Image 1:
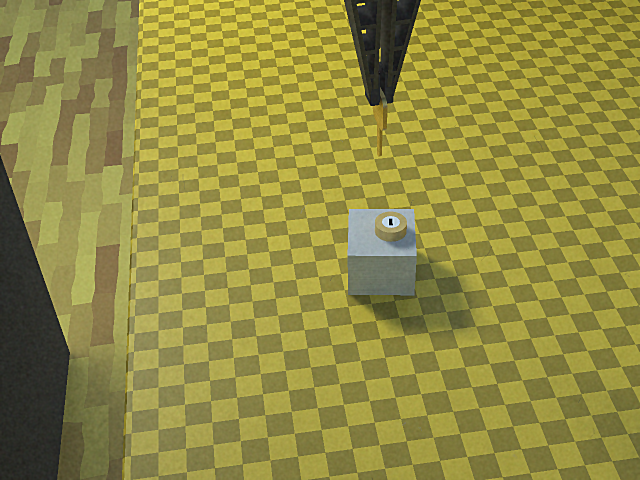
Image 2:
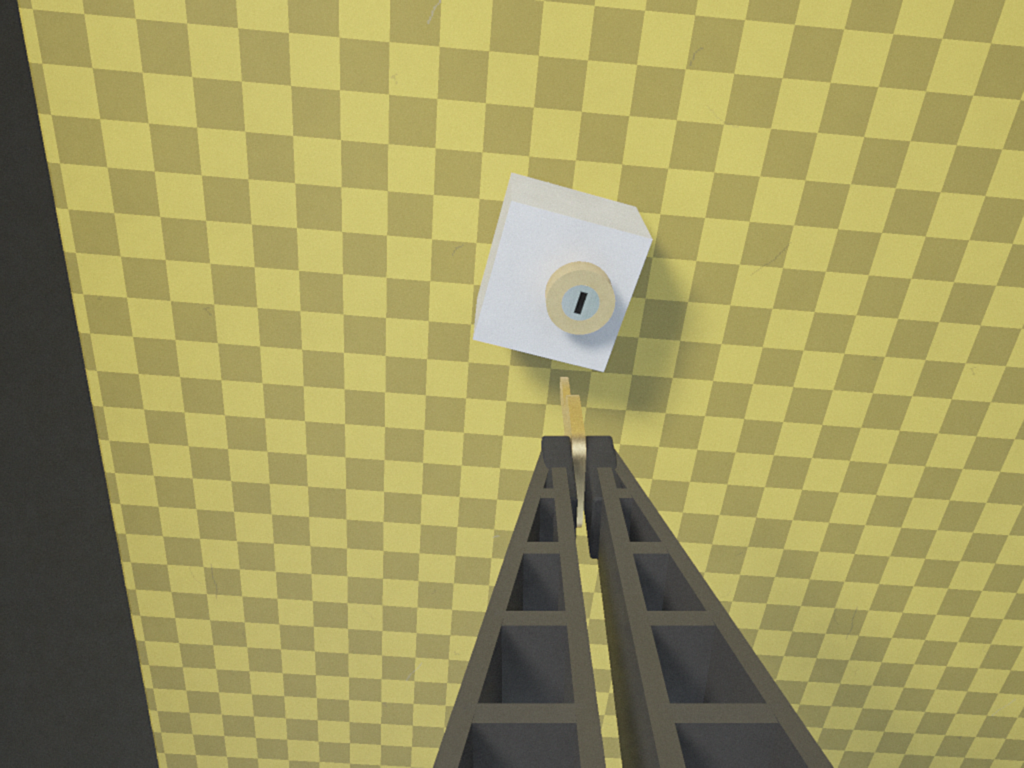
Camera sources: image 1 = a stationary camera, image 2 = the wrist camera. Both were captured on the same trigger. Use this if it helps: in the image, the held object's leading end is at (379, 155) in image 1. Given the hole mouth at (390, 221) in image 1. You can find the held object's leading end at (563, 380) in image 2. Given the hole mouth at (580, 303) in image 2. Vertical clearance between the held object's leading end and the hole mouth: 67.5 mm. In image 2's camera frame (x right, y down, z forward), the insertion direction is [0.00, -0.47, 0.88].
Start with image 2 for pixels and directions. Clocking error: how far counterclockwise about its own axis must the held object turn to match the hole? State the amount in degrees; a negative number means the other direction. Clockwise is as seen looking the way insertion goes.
-15.4
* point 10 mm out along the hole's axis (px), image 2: (582, 313)

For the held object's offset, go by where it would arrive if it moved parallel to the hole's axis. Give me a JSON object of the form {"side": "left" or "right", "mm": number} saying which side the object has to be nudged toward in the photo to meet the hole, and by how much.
{"side": "right", "mm": 9.7}
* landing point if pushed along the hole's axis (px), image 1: (377, 222)
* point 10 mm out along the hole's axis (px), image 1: (391, 212)
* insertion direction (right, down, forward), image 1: [0.03, 0.74, 0.67]

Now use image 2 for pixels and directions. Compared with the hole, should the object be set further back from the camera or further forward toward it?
Further back

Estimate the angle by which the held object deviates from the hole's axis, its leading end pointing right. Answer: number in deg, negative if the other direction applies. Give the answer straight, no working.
0.0
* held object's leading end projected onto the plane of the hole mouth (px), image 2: (553, 297)
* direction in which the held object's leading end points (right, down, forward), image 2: [0.00, -0.47, 0.88]
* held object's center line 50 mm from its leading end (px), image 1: (379, 99)
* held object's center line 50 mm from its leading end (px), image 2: (575, 475)
